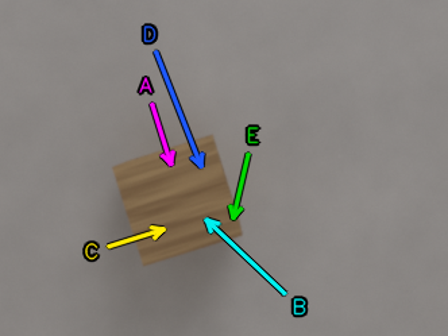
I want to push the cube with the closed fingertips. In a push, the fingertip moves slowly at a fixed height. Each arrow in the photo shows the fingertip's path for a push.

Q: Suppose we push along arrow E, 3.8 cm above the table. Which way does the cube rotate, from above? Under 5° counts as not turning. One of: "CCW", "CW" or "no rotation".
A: CW
